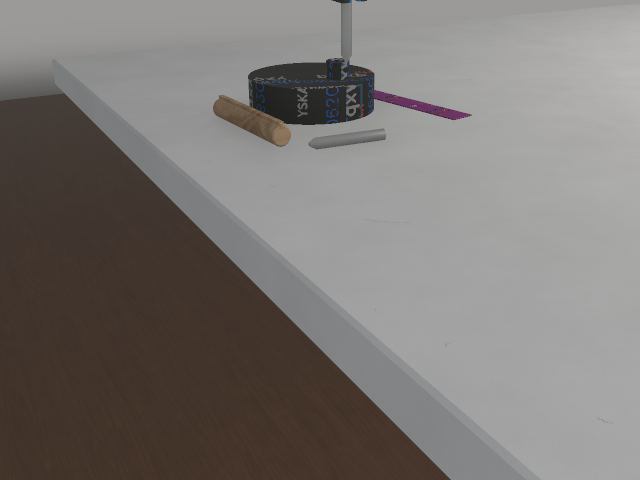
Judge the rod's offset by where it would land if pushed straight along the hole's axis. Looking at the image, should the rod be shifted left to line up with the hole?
Yes

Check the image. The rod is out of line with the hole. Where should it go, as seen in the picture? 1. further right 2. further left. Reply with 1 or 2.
2
